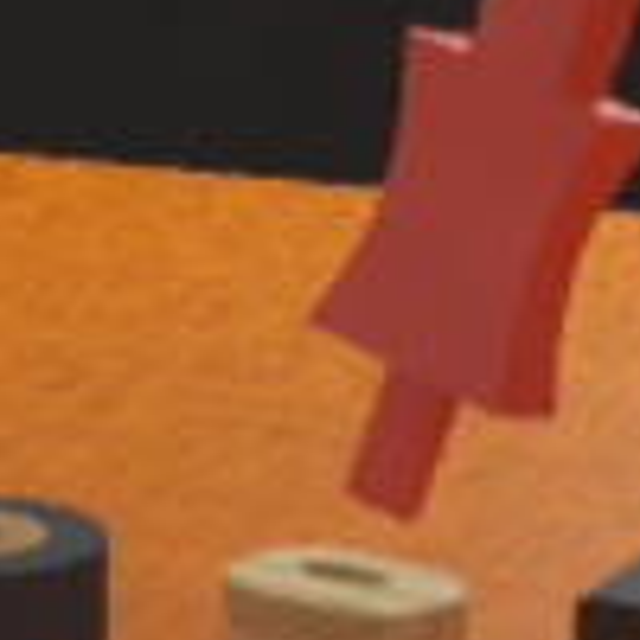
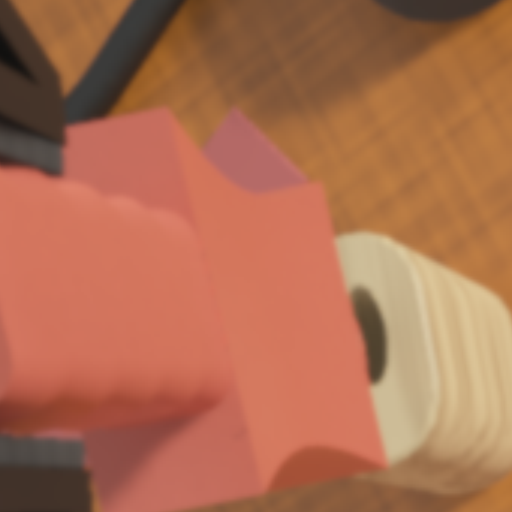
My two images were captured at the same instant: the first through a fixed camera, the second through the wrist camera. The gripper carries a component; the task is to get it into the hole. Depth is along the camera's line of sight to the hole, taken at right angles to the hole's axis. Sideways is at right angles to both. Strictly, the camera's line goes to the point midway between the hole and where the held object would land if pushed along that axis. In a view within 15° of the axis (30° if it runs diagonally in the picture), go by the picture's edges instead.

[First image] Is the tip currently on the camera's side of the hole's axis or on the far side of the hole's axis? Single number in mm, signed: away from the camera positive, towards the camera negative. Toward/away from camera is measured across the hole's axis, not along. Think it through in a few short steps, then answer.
The first image: tip at (379, 506), hole at (344, 572)
The second image: tip at (344, 345), hole at (363, 336)
Let g be the gap along the axis, d the offset away from the first image's camera, and s the offset to the right in the first image
s ≈ 3.8 mm
In the first image it looks 7.6 mm out along the axis: 0.96 g + 0.29 d = 7.6
In the second image it looks 1.6 mm across the axis (down is positive): -0.92 d + 0.38 s = 1.6
Solving: g = 8.0 mm, d = -0.2 mm
Final answer: -0.2
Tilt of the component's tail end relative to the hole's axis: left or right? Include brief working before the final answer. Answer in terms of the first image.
Tip at (379, 506)
50 mm back along its center line: (527, 96)
If it were straight, that would be at (391, 76)
The difference has a component of 137.0 px right
At about 8.97 px/mm, that's 137.0 / 8.97 = 15.3 mm
Its tail end leans asin(15.3 / 50) = 18° that way, so its tip points left
Final answer: right
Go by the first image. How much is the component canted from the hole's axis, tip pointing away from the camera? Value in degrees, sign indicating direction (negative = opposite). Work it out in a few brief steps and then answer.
If it were straight, the component would be seen about 74° from end-on
It's seen about 78° from end-on
Its tail end leans 78 - 74 = 4° away from the camera, so its tip points towards the camera
Final answer: -4
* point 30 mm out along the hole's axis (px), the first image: (351, 318)
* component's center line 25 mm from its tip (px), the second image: (265, 335)
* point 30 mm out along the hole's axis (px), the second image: (194, 273)
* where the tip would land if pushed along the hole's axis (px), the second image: (383, 358)
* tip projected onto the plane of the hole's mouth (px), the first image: (377, 574)
